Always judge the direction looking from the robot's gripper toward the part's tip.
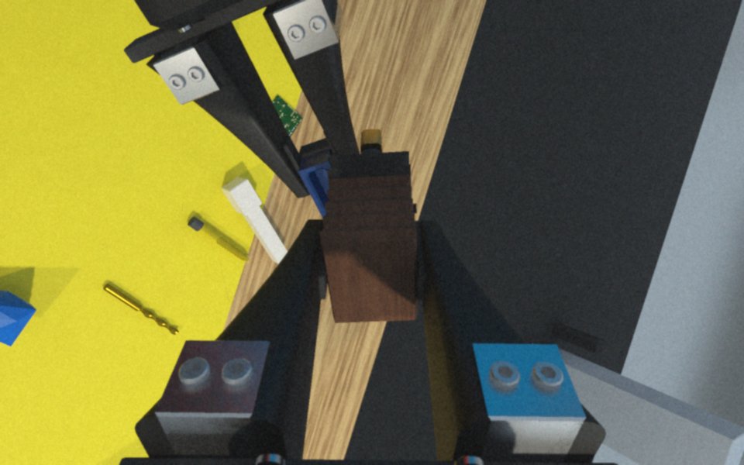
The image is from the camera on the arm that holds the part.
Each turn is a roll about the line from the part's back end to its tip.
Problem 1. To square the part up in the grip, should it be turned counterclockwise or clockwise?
Clockwise
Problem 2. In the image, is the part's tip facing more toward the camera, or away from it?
Away
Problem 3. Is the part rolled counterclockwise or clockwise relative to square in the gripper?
Counterclockwise
